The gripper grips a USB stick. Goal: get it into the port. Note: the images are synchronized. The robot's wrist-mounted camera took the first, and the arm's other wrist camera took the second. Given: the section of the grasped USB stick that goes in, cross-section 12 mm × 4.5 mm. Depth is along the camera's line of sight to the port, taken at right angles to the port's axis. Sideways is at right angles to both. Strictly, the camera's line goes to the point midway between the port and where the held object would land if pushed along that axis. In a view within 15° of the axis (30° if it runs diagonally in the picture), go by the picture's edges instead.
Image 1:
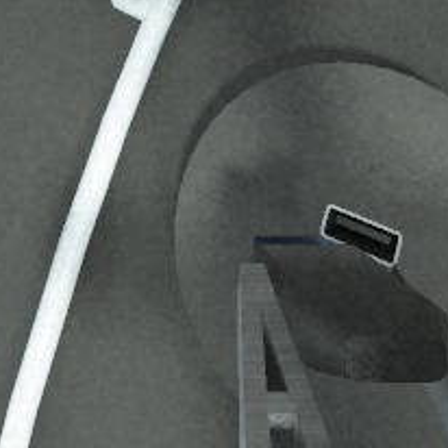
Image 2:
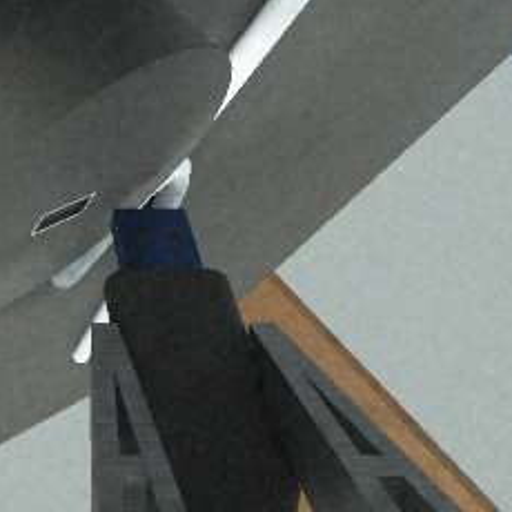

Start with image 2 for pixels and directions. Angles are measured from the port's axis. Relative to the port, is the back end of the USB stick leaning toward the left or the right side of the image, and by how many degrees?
Toward the left side, 24 degrees
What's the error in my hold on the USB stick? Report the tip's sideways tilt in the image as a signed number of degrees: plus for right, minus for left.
24°
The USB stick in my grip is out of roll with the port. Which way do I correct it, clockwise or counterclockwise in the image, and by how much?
Clockwise, by 19°.
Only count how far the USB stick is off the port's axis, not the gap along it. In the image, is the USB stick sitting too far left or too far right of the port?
Right
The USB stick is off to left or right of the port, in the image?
Right
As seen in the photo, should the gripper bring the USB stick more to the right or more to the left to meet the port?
It should bring it more to the left.
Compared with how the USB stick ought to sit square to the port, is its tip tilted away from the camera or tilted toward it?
Away from the camera
